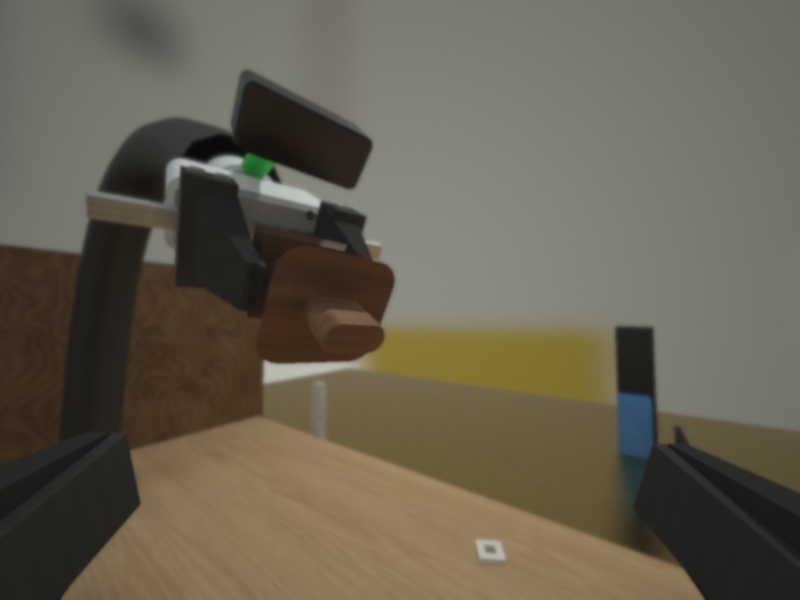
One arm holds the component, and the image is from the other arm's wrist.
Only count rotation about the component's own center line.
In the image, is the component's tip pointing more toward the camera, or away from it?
toward
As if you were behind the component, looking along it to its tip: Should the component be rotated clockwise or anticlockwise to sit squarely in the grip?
clockwise
